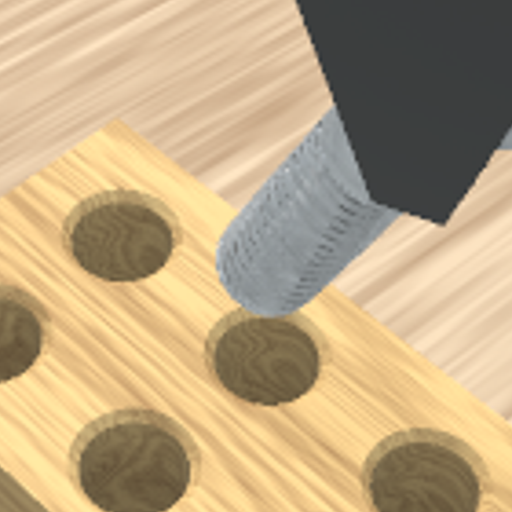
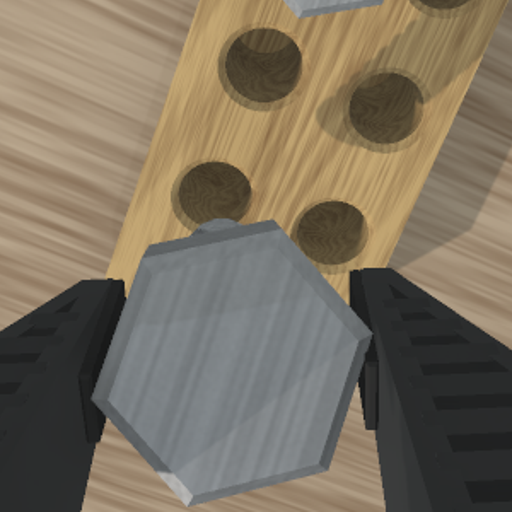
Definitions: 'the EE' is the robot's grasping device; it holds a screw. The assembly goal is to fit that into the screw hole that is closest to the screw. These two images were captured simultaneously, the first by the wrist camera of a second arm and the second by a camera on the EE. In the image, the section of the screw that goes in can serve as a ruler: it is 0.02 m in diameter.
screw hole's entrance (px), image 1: [267, 354]

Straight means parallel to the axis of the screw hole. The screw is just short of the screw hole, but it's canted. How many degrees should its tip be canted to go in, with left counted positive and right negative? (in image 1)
-19°

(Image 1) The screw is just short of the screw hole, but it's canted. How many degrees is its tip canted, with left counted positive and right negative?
+19°
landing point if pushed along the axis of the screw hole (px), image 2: [228, 203]

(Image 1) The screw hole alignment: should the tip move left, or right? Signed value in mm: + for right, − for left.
2.6

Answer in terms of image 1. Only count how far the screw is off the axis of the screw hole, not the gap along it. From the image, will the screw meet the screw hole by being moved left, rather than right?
No
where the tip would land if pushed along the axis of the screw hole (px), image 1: [252, 366]

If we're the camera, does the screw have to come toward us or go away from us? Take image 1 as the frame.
away from us

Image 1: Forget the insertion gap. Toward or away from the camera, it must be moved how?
Away from the camera

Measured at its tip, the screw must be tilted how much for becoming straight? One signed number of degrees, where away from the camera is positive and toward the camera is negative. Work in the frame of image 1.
-11°

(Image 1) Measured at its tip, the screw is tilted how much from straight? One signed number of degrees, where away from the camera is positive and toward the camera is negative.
+11°
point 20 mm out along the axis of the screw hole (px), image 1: [276, 292]
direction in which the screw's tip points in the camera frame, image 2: [-0.13, 0.05, 0.99]
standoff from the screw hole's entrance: 30.8 mm
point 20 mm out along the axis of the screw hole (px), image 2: [209, 232]
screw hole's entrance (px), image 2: [215, 198]
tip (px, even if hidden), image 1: [265, 267]
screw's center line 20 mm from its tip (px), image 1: [309, 221]
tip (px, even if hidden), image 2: [221, 258]
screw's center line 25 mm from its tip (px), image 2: [224, 275]

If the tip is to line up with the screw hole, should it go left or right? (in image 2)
left
